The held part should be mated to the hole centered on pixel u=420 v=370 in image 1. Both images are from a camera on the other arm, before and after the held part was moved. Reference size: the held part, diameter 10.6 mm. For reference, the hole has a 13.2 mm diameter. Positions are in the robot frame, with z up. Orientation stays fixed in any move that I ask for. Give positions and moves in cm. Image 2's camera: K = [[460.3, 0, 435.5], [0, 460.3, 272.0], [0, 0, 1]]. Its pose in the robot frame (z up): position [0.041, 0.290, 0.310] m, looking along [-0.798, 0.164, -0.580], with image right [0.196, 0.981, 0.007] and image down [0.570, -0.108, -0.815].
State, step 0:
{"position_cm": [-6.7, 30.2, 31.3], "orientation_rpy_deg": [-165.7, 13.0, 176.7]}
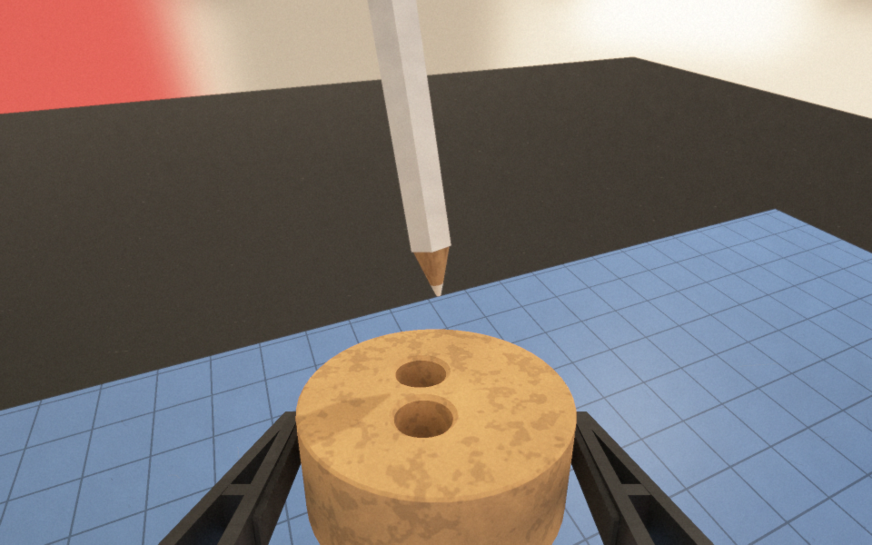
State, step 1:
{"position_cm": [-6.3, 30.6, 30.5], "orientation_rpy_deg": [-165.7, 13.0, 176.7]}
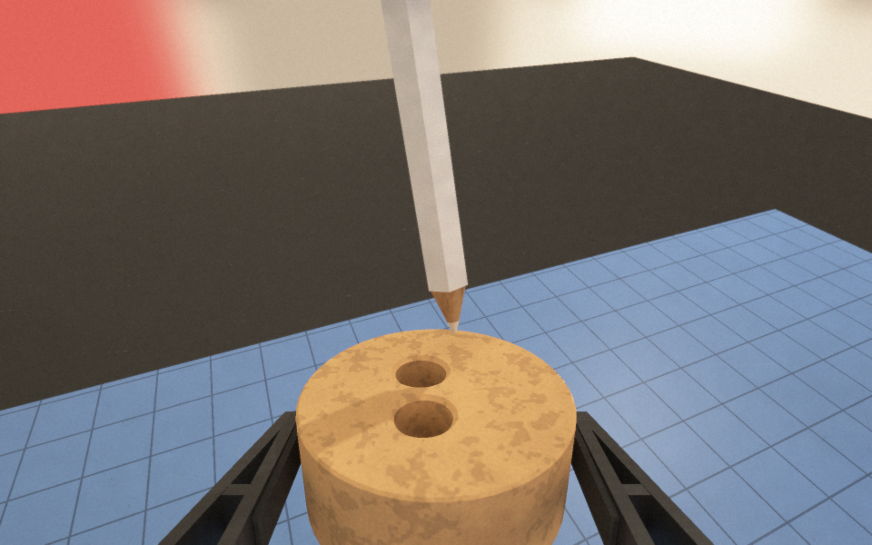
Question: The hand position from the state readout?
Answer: [-6.3, 30.6, 30.5]

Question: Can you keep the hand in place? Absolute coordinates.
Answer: [-6.3, 30.6, 30.5]
